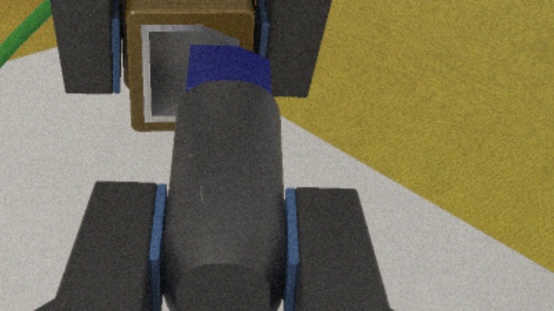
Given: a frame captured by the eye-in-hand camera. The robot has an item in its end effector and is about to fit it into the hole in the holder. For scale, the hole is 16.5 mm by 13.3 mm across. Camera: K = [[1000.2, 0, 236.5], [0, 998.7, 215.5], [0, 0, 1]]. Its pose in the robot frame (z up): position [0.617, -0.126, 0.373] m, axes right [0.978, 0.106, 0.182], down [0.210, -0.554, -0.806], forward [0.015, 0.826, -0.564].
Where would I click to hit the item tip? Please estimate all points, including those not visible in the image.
[229, 87]
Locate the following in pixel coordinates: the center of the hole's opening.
[190, 74]
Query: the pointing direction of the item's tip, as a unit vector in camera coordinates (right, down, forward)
[0.01, -0.63, 0.78]
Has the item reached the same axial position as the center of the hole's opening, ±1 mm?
no
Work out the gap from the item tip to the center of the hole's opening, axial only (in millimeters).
4.5 mm
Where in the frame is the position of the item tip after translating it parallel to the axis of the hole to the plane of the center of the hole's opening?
[227, 72]
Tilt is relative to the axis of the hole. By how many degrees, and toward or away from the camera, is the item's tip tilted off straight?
2 degrees, away from the camera.
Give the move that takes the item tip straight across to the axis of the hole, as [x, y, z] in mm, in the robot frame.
[-5.9, -1.1, -1.2]
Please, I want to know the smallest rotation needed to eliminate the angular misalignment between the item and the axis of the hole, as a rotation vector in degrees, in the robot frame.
[1, 0, 5]
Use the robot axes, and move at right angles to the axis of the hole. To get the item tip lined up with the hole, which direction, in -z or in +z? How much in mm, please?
-z, 1.2 mm
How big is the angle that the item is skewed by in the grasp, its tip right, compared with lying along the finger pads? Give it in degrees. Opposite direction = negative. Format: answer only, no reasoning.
0
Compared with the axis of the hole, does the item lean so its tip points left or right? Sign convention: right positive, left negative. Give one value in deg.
+4
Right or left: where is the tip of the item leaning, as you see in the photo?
right
